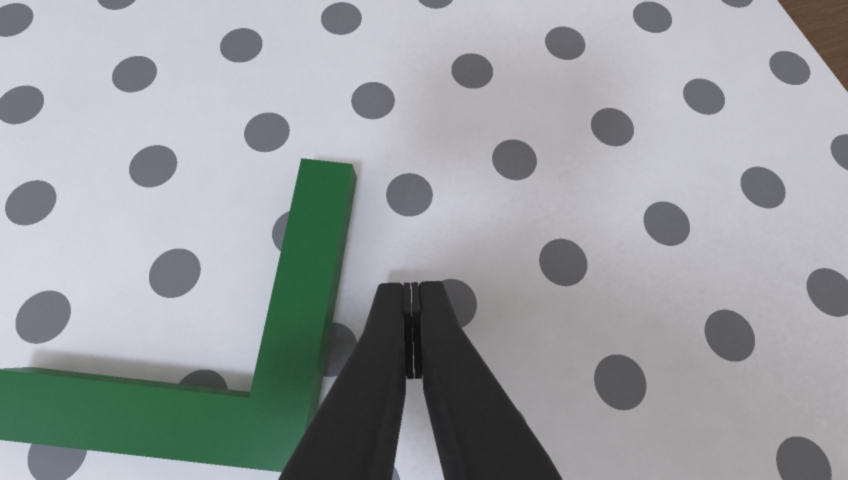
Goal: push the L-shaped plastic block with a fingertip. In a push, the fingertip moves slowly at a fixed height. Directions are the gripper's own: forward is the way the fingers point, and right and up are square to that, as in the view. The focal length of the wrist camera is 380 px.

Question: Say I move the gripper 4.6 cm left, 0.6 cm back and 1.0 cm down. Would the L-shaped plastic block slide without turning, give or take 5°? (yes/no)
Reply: yes

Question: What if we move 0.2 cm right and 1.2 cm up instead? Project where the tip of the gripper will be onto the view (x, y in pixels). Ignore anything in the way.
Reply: (417, 280)

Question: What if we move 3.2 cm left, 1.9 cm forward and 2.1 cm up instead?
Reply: (323, 240)

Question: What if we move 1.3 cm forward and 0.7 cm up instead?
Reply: (410, 278)
